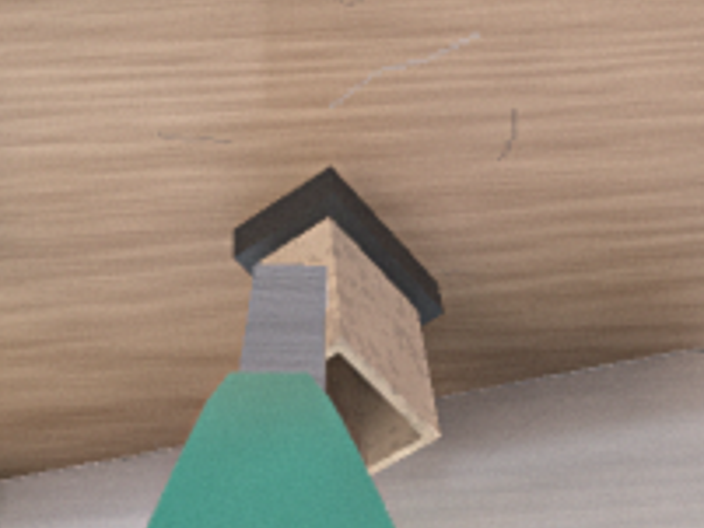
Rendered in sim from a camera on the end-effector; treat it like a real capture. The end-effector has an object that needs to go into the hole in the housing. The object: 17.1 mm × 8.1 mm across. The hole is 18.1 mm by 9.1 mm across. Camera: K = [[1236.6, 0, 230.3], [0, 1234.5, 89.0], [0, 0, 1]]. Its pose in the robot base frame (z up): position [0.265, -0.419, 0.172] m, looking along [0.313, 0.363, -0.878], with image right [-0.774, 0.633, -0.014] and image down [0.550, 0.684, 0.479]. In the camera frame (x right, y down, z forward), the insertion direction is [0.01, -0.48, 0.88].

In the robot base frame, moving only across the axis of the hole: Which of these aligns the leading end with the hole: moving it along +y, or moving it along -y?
+y

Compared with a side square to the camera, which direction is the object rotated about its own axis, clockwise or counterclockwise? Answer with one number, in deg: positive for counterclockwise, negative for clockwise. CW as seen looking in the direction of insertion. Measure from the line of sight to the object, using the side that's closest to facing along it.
4.3

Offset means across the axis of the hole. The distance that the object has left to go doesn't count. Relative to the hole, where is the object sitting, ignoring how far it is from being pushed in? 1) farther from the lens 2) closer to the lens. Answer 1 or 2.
2

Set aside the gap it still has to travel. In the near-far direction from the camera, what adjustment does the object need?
Move it farther from the camera.

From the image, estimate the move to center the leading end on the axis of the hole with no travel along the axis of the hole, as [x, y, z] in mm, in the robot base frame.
[4.8, 19.0, 0.0]

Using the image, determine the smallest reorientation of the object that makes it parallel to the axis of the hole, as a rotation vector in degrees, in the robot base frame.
[-8, 1, 0]

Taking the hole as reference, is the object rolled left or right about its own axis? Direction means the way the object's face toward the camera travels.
right

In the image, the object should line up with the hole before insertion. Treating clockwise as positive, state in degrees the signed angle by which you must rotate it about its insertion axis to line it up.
-37.9°

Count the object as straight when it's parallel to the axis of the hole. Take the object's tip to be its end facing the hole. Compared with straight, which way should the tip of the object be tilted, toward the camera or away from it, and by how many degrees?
Toward the camera, 6.9°

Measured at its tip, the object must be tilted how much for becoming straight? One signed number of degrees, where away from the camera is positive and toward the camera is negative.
-6.9°
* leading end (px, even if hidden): (291, 325)
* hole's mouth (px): (353, 412)
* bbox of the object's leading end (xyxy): [263, 266, 320, 381]
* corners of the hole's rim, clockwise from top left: (280, 386), (338, 351), (423, 437), (366, 469)
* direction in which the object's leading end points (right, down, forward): [0.09, -0.38, 0.92]
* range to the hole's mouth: 16.2 cm

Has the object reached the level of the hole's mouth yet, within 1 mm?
no
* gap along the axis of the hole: 5 mm
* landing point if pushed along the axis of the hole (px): (290, 299)
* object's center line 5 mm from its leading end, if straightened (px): (292, 353)
